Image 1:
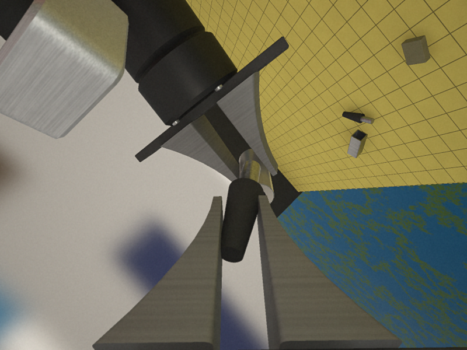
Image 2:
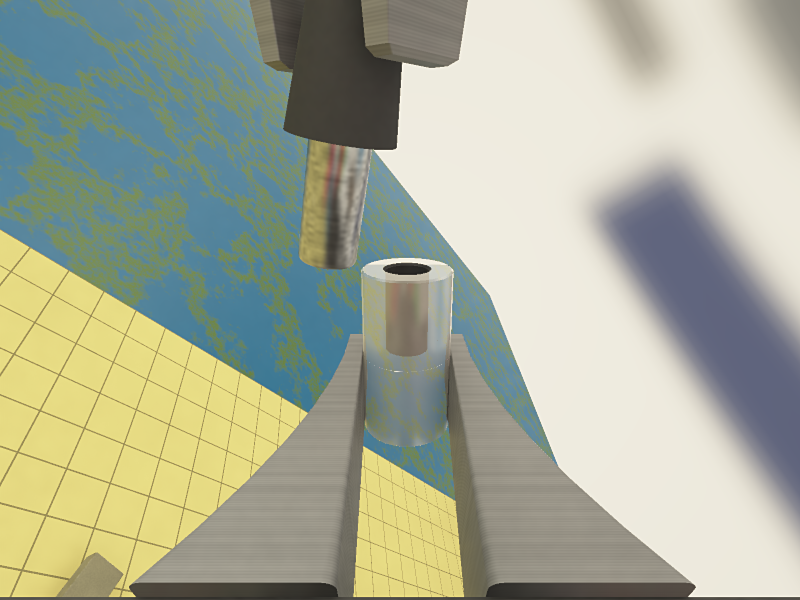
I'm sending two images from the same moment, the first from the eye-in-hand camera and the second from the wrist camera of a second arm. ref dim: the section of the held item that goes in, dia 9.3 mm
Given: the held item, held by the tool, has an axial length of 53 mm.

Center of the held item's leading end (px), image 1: (251, 167)
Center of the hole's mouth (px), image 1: (257, 196)
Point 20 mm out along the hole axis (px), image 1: (260, 221)
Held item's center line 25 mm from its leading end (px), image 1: (243, 201)
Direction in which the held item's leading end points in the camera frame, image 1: [0.20, -0.61, 0.77]
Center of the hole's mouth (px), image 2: (407, 268)
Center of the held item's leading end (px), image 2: (327, 258)
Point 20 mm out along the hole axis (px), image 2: (407, 174)
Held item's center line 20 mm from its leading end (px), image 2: (342, 129)
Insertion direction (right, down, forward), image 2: [0.00, 0.95, 0.32]
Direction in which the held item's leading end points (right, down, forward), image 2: [-0.17, 0.90, 0.41]
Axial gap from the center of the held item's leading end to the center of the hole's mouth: 8 mm
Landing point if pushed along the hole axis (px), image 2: (329, 307)
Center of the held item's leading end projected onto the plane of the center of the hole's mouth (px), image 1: (250, 158)
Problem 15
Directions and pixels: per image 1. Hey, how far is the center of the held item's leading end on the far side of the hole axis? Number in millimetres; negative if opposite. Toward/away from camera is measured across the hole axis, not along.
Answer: -28
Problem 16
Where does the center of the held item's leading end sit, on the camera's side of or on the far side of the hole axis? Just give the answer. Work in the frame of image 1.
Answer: Camera's side
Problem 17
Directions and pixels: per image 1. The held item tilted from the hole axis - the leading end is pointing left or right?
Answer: Right
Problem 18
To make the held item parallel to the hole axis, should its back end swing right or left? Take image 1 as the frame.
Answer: Right
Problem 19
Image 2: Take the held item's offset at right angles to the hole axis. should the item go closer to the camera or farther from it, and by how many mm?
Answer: farther from the camera, 24 mm
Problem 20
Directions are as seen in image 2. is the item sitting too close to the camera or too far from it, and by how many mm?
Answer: too close to the camera, 24 mm
